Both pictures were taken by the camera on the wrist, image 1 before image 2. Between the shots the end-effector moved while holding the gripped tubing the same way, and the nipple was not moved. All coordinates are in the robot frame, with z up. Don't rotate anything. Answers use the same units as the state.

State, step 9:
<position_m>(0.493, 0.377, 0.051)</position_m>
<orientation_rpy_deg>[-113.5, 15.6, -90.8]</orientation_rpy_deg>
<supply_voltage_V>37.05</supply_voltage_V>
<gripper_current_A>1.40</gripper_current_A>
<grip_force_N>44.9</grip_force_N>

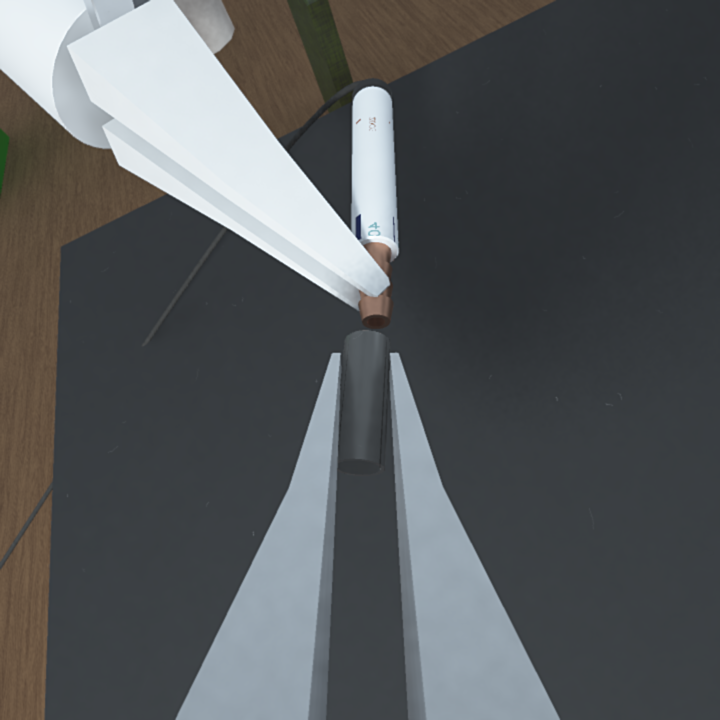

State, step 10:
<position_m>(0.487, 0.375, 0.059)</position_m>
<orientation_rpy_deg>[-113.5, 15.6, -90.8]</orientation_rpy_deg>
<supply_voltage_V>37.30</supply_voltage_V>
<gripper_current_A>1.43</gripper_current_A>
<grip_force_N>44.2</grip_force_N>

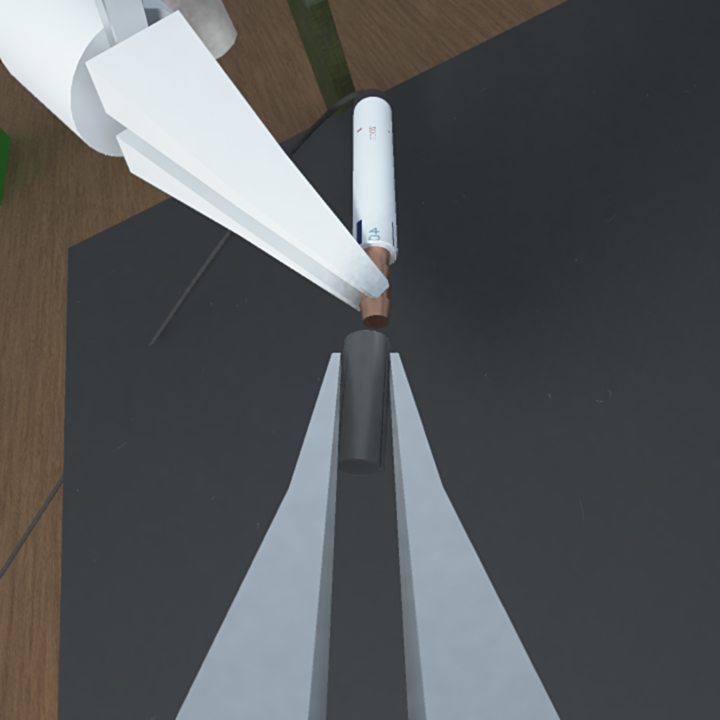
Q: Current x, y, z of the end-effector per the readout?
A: (0.487, 0.375, 0.059)
